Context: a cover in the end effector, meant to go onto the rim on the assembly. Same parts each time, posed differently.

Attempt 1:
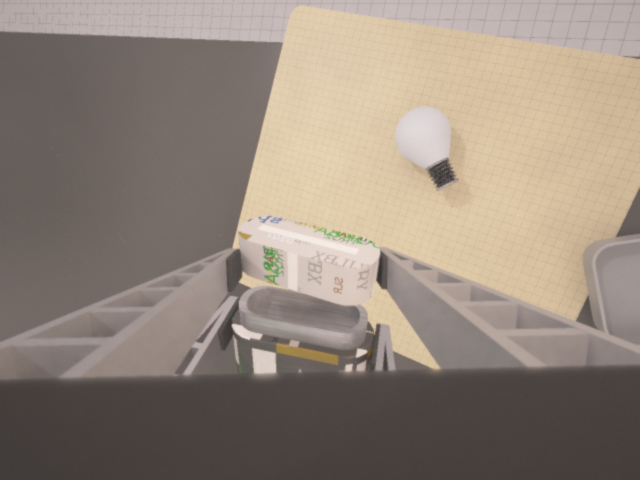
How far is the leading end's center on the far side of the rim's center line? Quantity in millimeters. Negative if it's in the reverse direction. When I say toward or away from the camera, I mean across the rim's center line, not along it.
4.8

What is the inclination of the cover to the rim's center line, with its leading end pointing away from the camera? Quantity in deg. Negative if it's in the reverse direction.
0

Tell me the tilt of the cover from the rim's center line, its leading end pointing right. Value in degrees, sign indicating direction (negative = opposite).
0
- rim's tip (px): (302, 307)
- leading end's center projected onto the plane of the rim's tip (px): (305, 300)
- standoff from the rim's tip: 13.4 mm

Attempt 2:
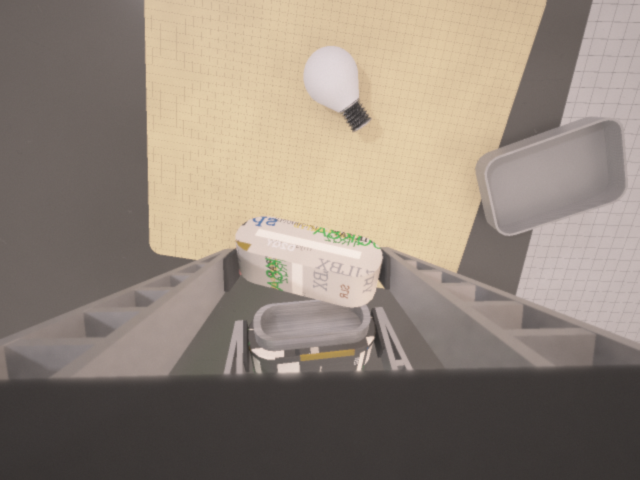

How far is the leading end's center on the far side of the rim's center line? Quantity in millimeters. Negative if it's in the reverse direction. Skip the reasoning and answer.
1.2

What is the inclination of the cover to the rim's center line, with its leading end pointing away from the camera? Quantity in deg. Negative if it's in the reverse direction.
-3

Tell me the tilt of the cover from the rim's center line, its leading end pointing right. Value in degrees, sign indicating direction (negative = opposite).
0
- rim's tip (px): (312, 317)
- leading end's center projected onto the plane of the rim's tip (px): (306, 315)
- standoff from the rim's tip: 29.0 mm

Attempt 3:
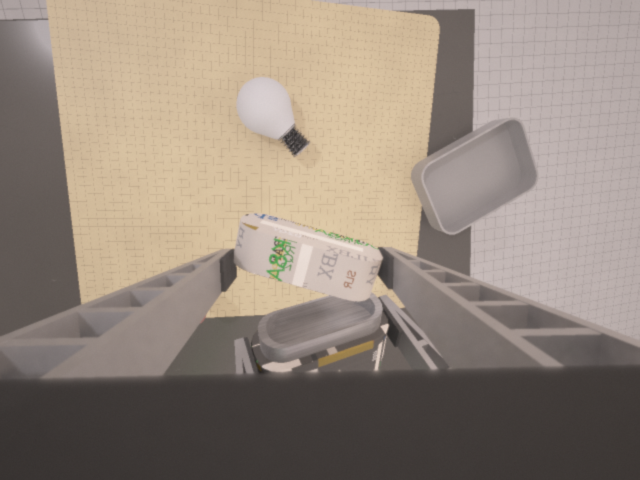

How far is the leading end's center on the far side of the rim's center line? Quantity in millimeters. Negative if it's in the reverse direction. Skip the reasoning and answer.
6.1

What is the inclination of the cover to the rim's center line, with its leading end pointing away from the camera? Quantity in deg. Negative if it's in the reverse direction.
-16

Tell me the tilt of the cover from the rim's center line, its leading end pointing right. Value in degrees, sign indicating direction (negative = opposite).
-14
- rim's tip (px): (322, 315)
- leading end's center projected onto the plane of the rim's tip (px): (302, 305)
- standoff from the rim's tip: 17.7 mm

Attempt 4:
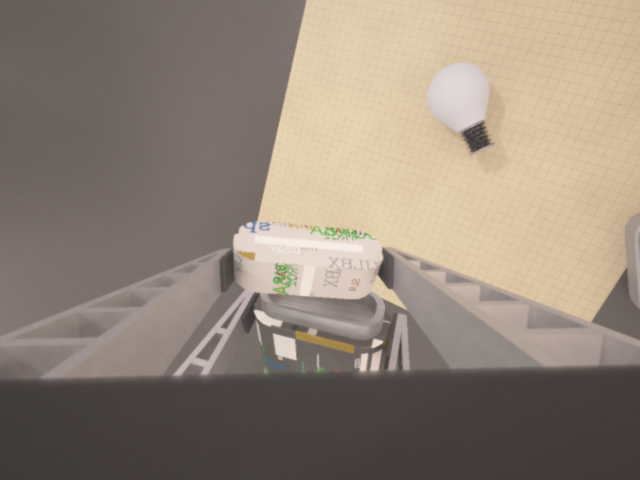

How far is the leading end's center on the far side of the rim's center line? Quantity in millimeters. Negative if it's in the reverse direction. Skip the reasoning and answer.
1.9

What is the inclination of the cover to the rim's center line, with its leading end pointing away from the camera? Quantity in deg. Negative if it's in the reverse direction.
3

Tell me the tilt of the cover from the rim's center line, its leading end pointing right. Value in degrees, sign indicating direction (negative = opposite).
-9
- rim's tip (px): (321, 297)
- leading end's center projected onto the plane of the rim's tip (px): (305, 294)
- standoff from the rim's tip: 11.8 mm

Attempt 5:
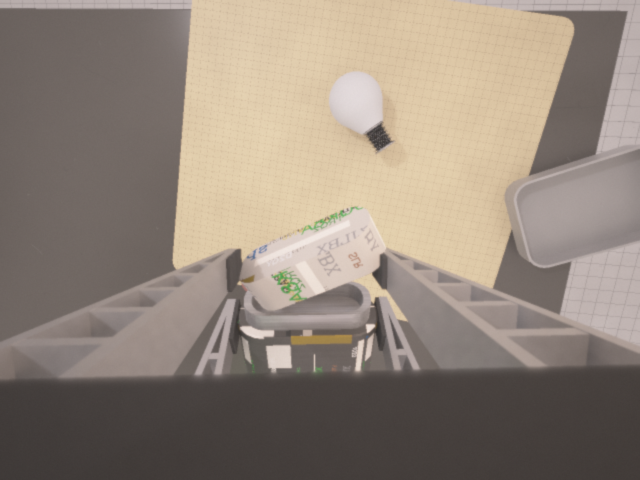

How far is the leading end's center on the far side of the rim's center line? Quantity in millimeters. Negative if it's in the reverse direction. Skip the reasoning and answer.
0.3

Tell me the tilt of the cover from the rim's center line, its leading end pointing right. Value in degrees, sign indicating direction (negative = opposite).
27
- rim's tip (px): (307, 297)
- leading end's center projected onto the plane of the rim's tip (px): (320, 296)
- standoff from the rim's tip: 13.2 mm

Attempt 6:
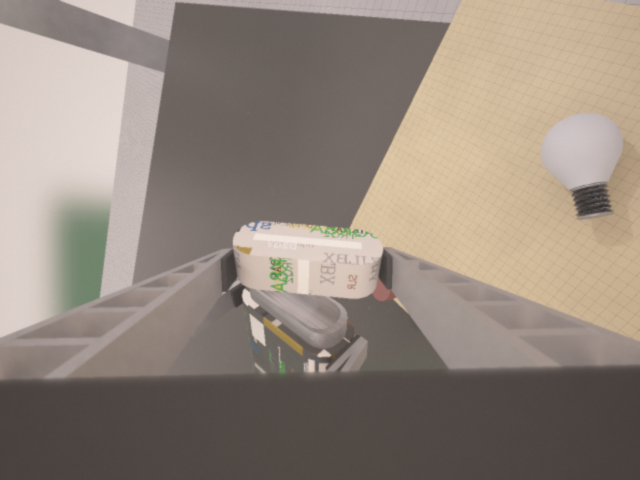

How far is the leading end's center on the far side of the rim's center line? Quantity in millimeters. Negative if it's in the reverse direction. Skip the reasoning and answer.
-7.2

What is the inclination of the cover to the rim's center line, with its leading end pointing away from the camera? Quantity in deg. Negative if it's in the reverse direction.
1

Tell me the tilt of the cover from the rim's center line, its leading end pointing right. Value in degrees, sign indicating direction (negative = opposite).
-1
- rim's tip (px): (295, 295)
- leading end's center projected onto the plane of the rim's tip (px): (307, 306)
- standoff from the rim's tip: 18.4 mm

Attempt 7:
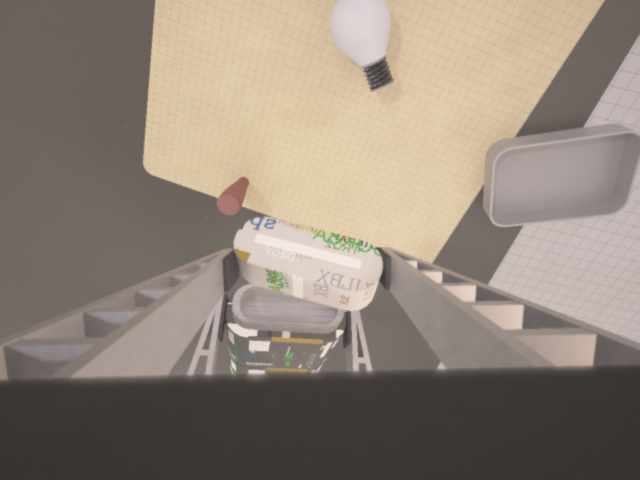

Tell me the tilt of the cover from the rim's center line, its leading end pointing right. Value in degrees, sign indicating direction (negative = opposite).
8
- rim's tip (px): (289, 305)
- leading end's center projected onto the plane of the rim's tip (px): (297, 305)
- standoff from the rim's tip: 32.6 mm

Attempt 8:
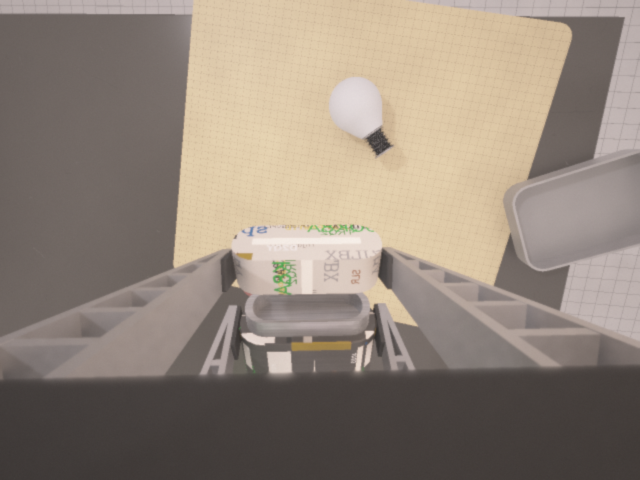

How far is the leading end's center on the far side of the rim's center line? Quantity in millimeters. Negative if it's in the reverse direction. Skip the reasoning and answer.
0.0

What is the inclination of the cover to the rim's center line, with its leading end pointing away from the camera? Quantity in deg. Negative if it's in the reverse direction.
0

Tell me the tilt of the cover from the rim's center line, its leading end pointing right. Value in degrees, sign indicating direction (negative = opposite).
0
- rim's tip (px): (307, 304)
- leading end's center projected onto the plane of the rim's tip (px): (307, 304)
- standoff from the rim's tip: 17.2 mm
